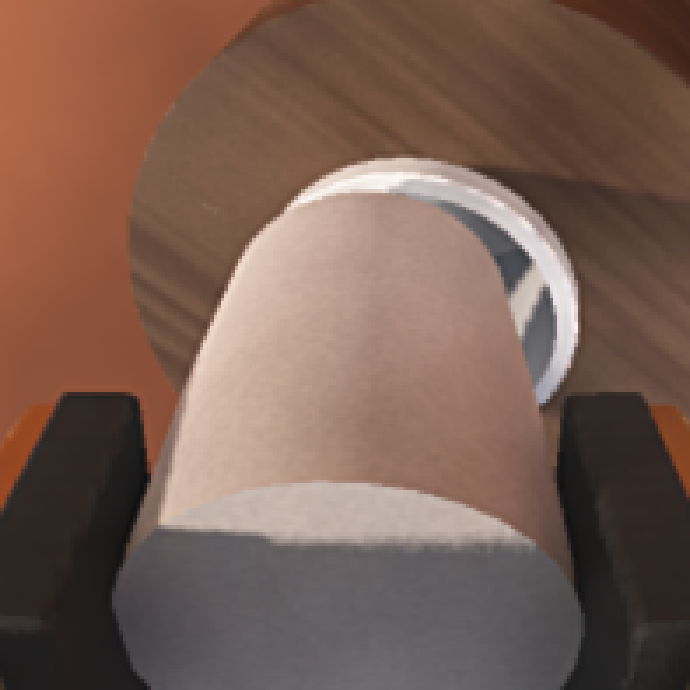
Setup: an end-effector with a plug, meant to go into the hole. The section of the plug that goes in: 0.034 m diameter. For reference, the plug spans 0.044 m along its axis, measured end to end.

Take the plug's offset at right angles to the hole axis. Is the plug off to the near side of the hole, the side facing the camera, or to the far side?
near

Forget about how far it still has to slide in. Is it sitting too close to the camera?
Yes

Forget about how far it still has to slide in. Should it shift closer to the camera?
No

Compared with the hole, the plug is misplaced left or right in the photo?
Left

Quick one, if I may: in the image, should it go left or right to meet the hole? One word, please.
right

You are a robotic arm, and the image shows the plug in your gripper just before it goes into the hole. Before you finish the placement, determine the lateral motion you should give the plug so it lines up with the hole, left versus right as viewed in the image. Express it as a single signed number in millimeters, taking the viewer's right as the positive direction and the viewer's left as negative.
+5.0 mm

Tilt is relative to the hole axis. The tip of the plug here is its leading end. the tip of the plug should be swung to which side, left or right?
right

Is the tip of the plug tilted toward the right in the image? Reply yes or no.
no
